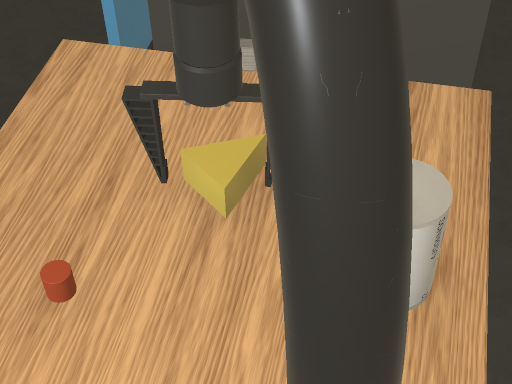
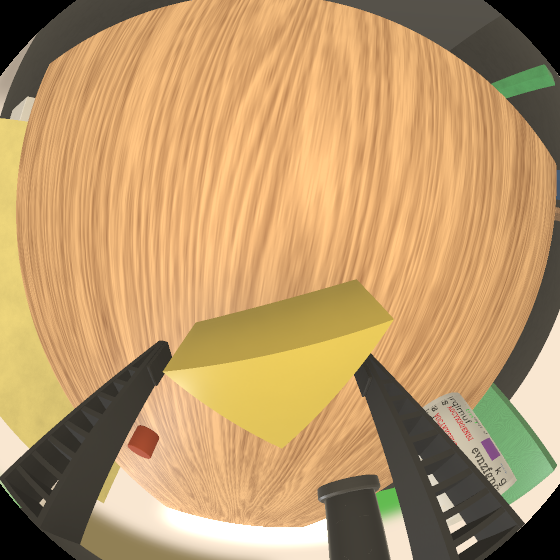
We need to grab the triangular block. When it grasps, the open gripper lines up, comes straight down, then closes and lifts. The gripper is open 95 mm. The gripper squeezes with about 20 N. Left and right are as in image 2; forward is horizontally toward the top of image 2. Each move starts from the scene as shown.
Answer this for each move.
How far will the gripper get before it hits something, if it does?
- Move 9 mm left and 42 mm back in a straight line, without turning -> All the way
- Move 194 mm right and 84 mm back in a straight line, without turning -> About 33 mm
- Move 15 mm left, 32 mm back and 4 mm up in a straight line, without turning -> All the way
